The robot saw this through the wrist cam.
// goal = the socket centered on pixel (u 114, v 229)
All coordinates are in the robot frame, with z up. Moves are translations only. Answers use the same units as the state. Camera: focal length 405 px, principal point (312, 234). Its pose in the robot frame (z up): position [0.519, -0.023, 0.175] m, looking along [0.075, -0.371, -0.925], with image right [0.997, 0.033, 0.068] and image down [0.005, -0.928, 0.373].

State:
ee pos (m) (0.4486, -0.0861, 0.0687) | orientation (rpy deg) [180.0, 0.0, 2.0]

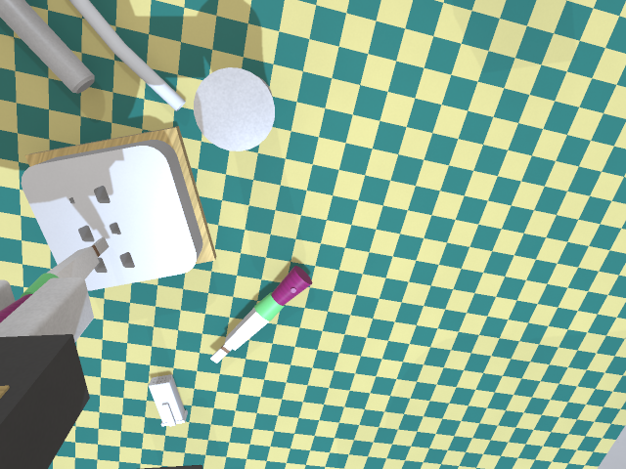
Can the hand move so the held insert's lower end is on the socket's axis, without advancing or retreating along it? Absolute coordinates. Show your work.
Now at (0.4486, -0.0861, 0.0687)
Move by (0.0033, 0.0042, 0.0000)
x: 0.4486 + 0.0033 = 0.4519
y: -0.0861 + 0.0042 = -0.0819
z: 0.0687 + 0.0000 = 0.0687
Answer: (0.4519, -0.0819, 0.0687)
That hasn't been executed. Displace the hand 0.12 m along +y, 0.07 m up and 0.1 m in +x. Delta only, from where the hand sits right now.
(0.1000, 0.1200, 0.0700)
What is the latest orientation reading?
[180.0, 0.0, 2.0]
